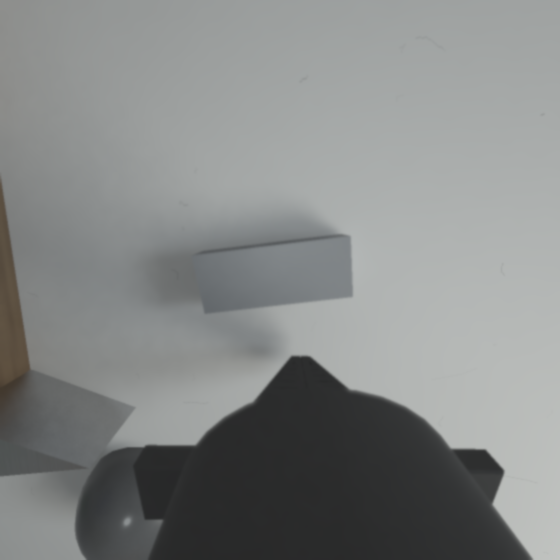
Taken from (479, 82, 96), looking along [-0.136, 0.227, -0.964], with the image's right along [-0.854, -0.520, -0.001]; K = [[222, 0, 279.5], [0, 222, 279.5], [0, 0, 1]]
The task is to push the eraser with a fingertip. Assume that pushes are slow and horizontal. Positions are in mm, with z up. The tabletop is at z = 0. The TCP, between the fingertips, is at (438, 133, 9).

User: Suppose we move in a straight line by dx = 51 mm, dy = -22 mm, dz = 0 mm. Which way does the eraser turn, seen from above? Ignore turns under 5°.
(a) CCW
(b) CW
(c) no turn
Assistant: b

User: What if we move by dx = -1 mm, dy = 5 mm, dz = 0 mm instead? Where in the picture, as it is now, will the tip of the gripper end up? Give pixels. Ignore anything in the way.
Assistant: (295, 378)

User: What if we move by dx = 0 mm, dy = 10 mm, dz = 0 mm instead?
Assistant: (288, 383)

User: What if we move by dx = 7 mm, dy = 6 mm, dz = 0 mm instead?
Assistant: (280, 371)

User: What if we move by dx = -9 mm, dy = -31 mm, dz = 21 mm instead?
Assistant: (375, 353)

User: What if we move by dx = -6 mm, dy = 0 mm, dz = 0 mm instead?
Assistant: (310, 373)
